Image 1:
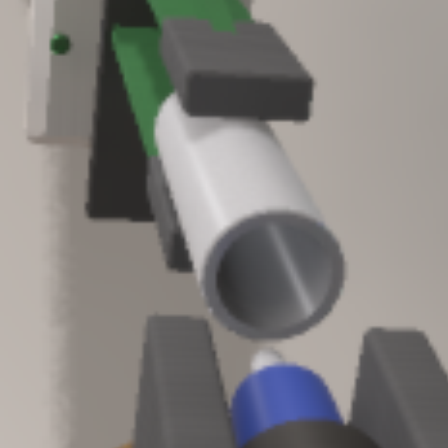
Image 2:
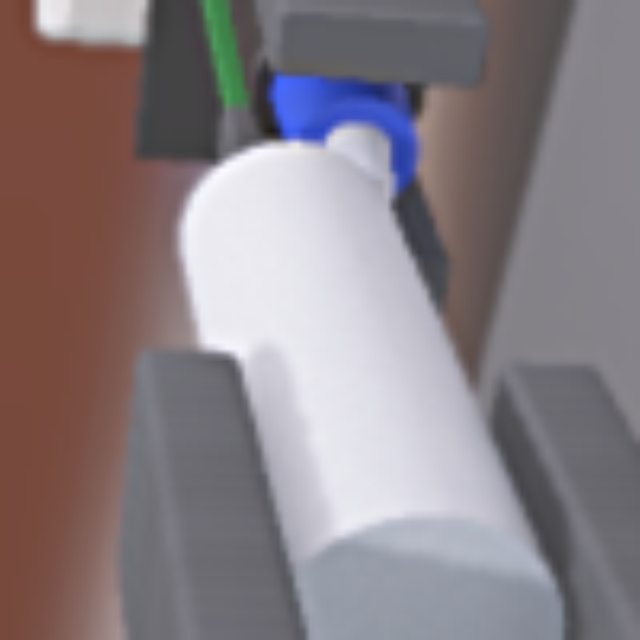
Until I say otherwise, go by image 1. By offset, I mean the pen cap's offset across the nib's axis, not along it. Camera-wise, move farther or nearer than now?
Farther

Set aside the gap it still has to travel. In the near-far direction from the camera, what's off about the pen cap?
It's too near the camera.

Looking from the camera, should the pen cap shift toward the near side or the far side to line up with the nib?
Far side

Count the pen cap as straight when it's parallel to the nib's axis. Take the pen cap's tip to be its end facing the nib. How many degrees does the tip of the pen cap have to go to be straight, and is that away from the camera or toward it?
2°, away from the camera

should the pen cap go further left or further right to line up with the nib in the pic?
further left

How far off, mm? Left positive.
-3.5 mm

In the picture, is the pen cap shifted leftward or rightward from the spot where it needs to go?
It's shifted rightward.

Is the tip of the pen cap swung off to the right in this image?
Yes.

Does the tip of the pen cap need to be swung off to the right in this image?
No.
